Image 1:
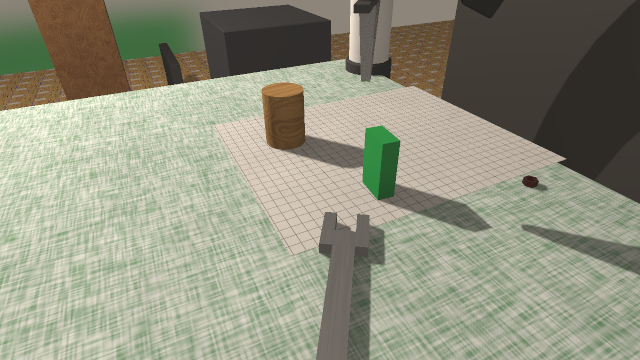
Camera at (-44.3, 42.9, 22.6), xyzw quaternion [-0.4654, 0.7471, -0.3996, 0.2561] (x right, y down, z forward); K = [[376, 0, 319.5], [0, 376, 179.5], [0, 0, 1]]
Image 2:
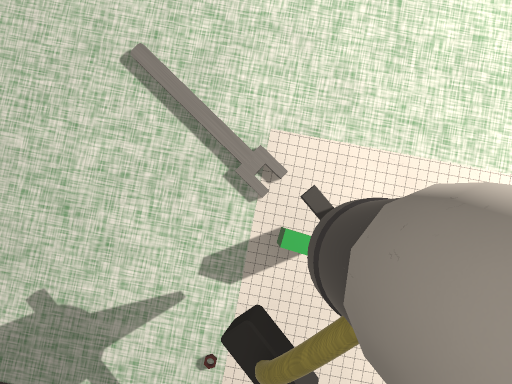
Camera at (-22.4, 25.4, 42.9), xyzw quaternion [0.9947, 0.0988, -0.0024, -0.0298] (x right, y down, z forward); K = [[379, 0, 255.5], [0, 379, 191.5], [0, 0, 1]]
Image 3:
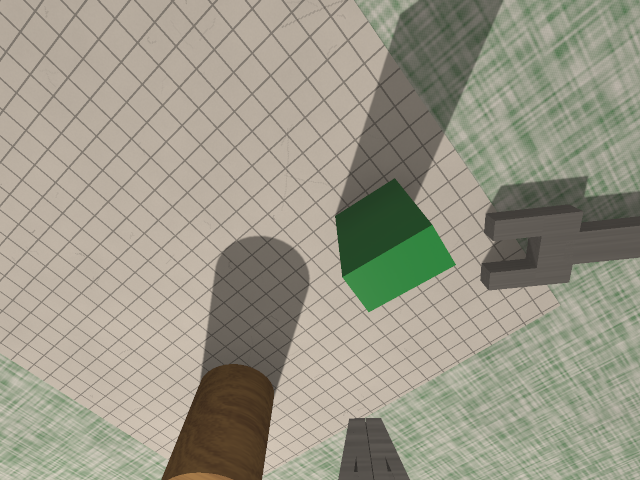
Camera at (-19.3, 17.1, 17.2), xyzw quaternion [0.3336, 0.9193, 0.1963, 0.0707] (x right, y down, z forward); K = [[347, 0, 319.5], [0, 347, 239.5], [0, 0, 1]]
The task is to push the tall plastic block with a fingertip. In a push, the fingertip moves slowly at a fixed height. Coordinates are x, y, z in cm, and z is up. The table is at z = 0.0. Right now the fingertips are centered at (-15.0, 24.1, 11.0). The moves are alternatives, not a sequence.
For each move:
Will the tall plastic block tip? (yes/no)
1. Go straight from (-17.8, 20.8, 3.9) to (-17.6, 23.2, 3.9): yes
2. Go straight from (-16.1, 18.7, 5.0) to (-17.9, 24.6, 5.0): yes
